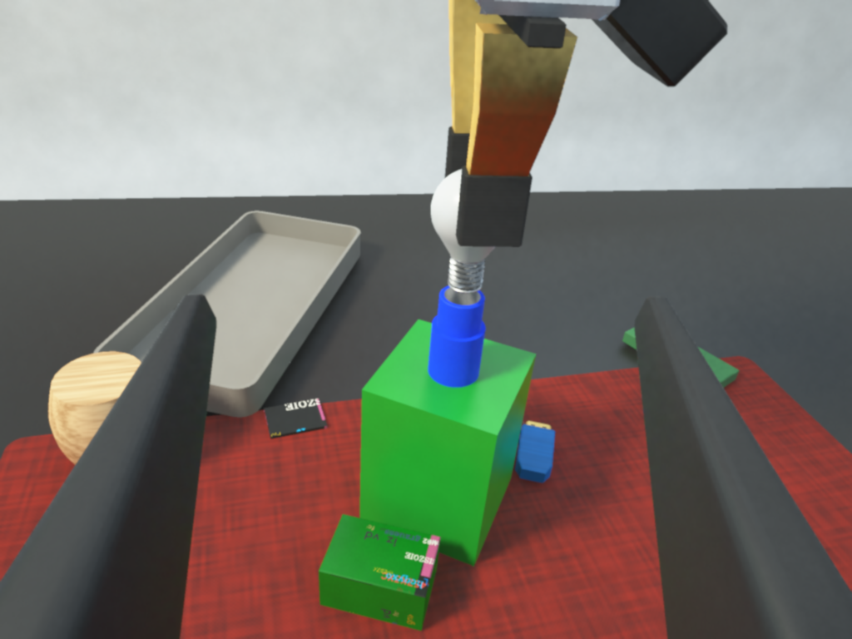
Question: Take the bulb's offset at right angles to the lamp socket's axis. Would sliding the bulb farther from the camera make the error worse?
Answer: No

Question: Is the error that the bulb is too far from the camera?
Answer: No

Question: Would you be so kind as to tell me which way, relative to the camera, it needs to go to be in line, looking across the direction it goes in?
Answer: Away from the camera
